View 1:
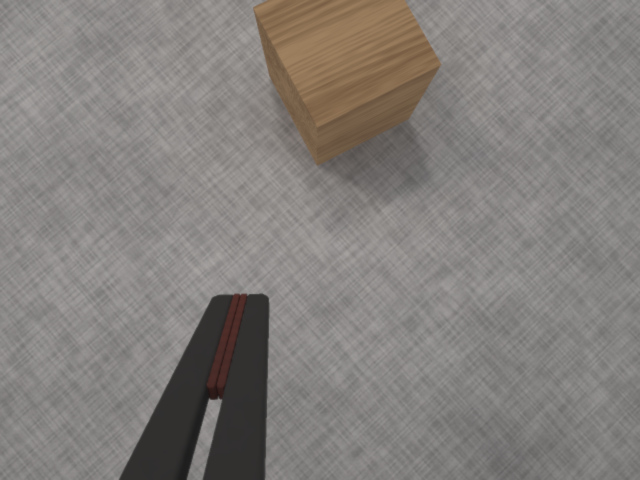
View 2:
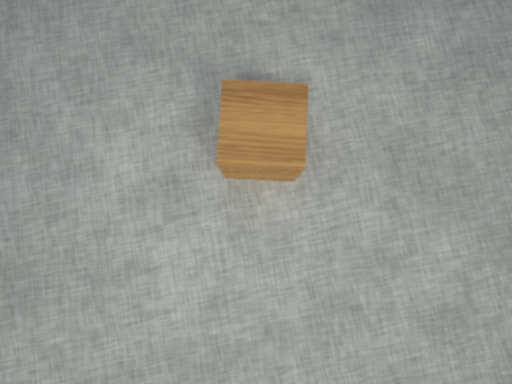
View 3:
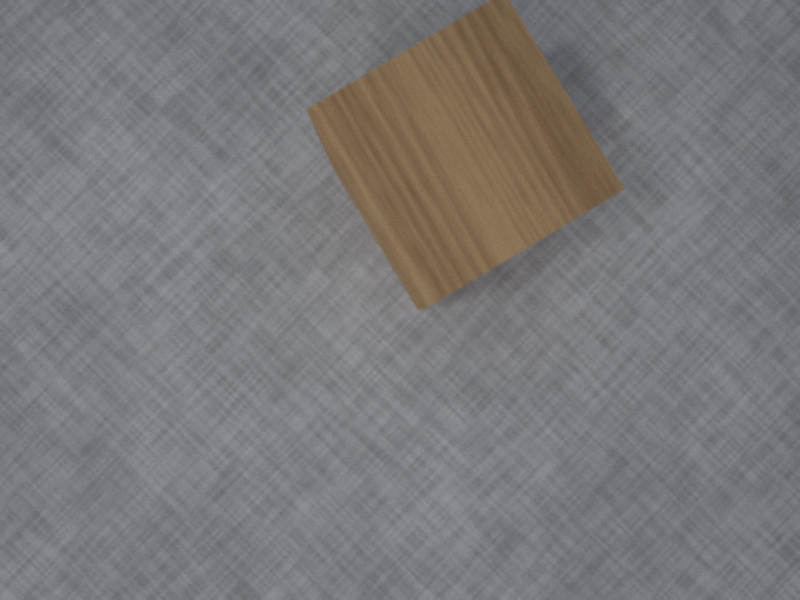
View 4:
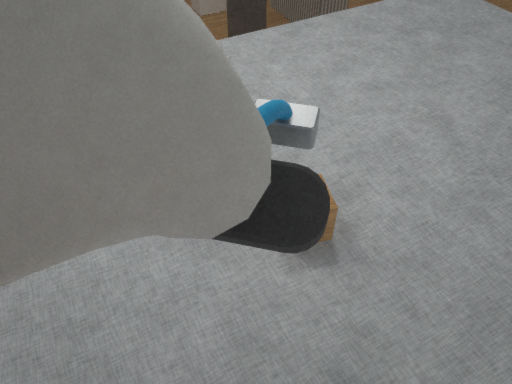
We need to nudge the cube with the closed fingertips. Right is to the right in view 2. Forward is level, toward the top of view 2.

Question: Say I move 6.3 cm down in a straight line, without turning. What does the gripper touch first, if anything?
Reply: Nothing
